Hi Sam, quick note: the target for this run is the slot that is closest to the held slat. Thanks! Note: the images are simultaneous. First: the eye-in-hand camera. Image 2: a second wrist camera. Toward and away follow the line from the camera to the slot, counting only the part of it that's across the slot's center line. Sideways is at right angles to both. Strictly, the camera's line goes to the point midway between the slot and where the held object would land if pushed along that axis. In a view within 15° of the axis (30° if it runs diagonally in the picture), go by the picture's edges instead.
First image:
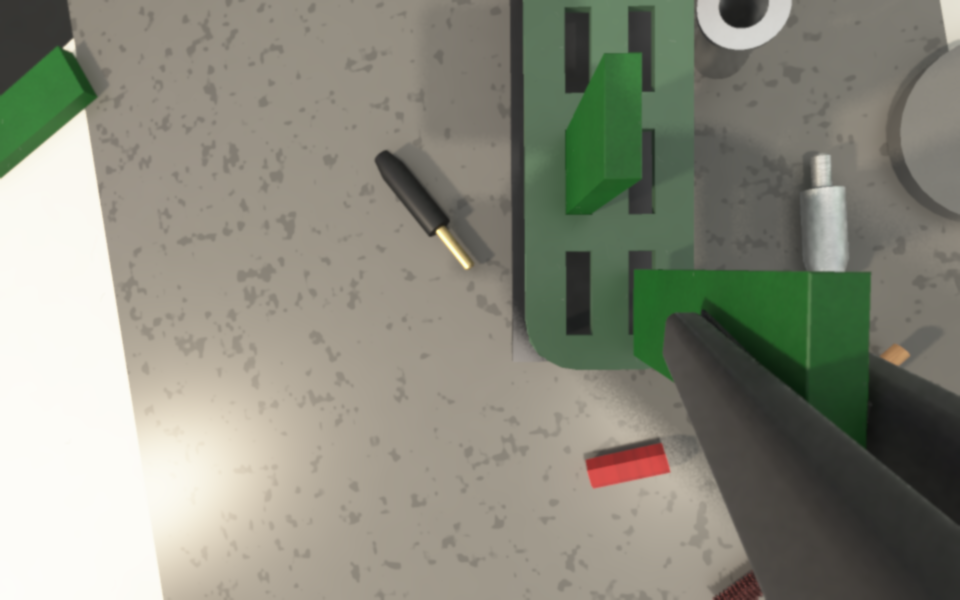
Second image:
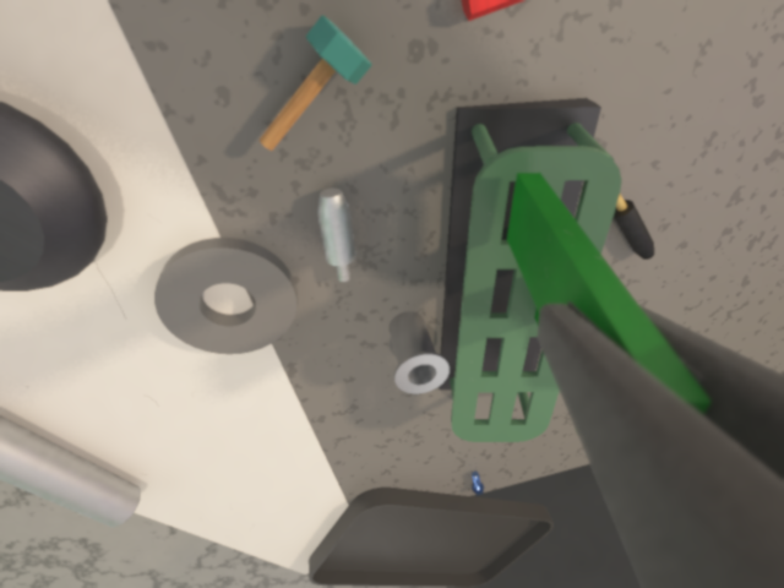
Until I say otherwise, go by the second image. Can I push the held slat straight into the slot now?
No. Tilt the held slat's back end 2° to the left, pivoting on its tip. Shift the held slat 2.7 mm to the left and 4.4 mm further from the camera. Then slide it straight in.
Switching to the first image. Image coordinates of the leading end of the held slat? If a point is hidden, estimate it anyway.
[646, 312]
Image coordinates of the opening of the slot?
[641, 292]
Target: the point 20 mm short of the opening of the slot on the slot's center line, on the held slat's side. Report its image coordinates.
[664, 293]
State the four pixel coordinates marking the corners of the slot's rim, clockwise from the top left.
[628, 250], [655, 250], [655, 334], [628, 335]
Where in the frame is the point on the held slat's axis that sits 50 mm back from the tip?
[716, 334]
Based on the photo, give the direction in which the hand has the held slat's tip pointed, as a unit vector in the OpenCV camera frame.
[0.04, -0.06, 1.00]
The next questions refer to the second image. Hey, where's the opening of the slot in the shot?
[515, 214]
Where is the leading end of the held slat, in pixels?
[522, 207]
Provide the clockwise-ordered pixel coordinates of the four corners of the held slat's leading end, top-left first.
[516, 172], [540, 172], [528, 240], [506, 240]
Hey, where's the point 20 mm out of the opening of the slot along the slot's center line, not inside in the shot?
[530, 247]
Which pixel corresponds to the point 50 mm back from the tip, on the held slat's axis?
[578, 306]
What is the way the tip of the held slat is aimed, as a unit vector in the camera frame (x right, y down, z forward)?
[-0.01, -0.58, 0.81]
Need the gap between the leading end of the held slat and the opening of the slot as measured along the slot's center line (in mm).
5.5 mm
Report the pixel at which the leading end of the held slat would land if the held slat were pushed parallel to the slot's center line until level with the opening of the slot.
[518, 199]
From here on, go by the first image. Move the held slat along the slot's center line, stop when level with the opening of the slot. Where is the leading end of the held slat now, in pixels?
[641, 311]
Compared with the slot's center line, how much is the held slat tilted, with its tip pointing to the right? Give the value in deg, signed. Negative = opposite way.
1
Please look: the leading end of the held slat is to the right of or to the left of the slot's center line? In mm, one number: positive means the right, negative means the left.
-0.2
